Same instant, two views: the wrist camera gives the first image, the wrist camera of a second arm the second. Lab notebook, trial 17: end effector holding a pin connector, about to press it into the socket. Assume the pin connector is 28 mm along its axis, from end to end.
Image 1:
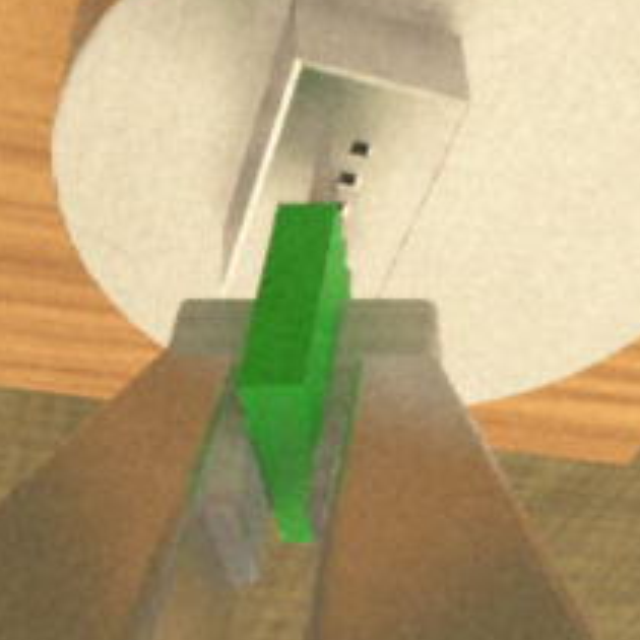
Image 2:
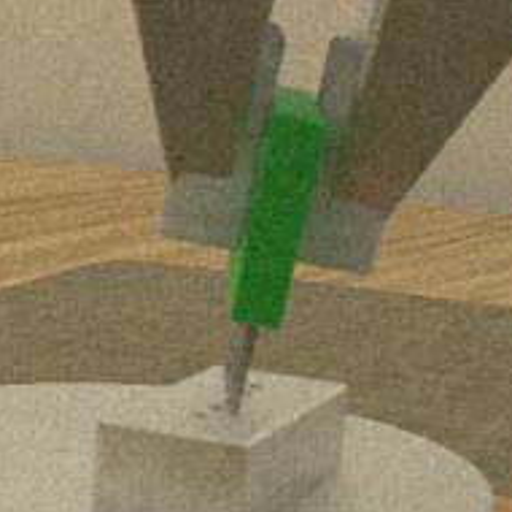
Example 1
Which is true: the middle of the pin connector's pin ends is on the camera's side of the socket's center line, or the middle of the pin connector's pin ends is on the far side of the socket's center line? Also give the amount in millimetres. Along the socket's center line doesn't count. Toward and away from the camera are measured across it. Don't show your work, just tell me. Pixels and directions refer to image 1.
0 mm

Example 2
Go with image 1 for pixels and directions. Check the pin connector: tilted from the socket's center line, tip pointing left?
no

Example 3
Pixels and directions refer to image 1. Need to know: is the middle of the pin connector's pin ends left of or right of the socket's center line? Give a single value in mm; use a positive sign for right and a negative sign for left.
0

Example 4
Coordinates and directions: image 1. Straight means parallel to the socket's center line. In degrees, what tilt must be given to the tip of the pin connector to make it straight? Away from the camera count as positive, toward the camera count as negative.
-3°

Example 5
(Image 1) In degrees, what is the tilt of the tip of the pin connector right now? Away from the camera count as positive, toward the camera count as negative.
+3°

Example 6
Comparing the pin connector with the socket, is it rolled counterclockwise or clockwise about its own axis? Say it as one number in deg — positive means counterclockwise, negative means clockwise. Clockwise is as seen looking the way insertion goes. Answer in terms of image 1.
23

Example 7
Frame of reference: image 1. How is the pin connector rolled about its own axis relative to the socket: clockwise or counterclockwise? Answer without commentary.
counterclockwise
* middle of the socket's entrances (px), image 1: [337, 209]
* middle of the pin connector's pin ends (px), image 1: [336, 214]
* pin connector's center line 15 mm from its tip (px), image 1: [314, 339]
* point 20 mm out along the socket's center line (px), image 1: [345, 389]
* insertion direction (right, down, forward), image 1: [-0.14, -0.79, 0.60]
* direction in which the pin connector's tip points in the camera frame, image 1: [0.00, -0.75, 0.66]
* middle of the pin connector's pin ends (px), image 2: [230, 392]
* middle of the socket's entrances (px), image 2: [229, 400]
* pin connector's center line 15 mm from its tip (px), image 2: [264, 240]
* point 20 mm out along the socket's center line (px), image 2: [244, 190]
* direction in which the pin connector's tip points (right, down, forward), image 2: [-0.16, 0.93, 0.34]
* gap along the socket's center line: 1 mm
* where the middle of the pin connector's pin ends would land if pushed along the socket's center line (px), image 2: [229, 400]
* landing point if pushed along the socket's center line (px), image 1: [336, 208]
